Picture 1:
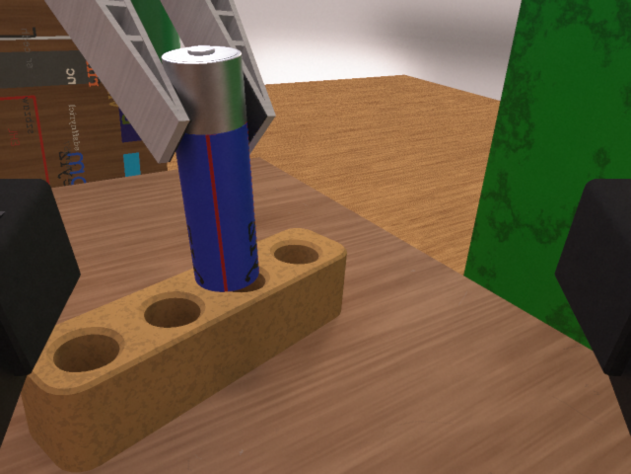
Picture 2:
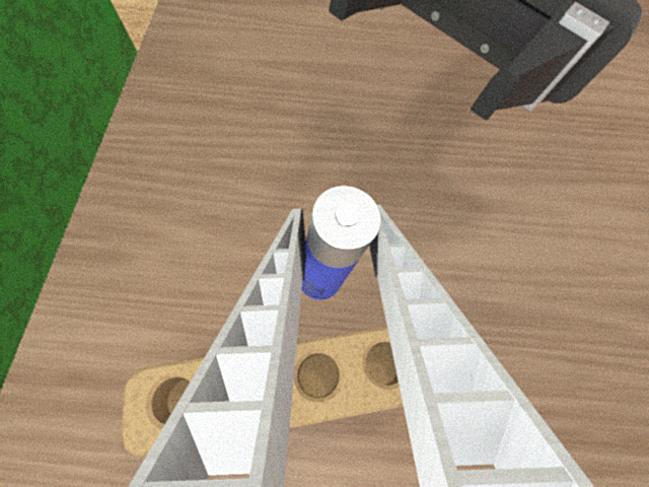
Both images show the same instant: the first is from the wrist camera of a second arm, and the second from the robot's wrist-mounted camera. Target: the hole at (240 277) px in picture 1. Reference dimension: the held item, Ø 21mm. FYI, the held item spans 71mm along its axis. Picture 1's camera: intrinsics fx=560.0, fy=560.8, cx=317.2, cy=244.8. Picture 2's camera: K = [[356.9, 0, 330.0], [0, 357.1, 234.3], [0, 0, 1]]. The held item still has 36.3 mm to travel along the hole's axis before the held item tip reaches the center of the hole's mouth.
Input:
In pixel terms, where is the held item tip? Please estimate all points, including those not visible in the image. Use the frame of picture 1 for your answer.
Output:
(227, 274)
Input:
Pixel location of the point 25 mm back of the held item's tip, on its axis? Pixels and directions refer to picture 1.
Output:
(219, 206)
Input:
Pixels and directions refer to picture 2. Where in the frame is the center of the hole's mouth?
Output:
(247, 387)
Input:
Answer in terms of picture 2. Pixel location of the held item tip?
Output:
(319, 278)
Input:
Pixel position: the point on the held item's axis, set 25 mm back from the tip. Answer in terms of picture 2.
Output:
(326, 262)
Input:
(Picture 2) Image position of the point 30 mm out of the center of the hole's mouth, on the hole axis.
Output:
(235, 387)
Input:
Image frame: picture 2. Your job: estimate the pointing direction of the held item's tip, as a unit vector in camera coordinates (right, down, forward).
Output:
[-0.14, 0.38, 0.91]
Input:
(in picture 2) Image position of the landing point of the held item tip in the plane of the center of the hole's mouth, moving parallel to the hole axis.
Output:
(318, 296)
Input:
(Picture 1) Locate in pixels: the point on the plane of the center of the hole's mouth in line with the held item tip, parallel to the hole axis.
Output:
(228, 362)
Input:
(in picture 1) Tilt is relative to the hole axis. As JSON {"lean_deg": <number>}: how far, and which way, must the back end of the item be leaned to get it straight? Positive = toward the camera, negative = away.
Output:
{"lean_deg": -3}
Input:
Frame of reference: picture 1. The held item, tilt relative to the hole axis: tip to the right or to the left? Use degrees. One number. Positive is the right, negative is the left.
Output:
+5
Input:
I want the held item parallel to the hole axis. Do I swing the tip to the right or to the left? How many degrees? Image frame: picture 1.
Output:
5° left
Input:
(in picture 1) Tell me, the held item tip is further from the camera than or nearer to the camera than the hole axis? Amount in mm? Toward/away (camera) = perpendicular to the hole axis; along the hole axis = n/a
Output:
60 mm nearer
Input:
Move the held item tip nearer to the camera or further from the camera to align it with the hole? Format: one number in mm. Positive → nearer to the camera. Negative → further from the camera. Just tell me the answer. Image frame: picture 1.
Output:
-60
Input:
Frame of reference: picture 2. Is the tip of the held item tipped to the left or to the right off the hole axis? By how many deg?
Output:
6° left
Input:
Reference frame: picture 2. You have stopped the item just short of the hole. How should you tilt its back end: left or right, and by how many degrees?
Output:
Left, 6°
